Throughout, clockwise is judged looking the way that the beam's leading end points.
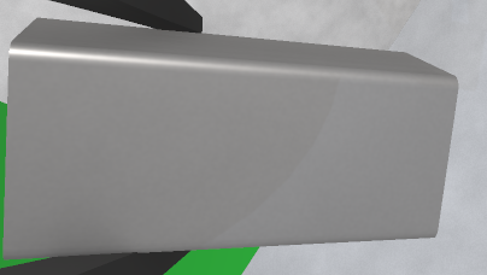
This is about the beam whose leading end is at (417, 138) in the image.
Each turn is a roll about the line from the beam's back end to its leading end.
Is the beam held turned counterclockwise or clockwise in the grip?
Clockwise
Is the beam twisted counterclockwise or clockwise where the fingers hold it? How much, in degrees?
15 degrees clockwise
